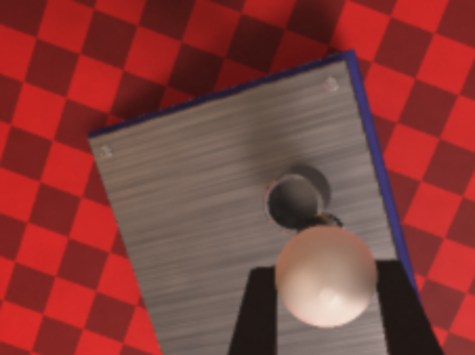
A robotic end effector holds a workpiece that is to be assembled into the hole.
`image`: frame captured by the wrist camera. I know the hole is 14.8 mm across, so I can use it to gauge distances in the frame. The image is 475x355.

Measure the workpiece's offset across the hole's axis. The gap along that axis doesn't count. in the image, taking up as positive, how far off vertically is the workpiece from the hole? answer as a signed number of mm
-3.8 mm
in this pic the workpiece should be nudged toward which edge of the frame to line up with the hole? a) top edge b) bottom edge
a
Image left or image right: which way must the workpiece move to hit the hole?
Image left
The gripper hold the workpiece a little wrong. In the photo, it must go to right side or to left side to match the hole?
Left side
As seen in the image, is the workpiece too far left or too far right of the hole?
Too far right
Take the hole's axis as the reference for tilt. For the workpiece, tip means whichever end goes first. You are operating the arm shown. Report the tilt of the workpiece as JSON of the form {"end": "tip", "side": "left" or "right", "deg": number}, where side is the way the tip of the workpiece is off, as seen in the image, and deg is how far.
{"end": "tip", "side": "left", "deg": 12}
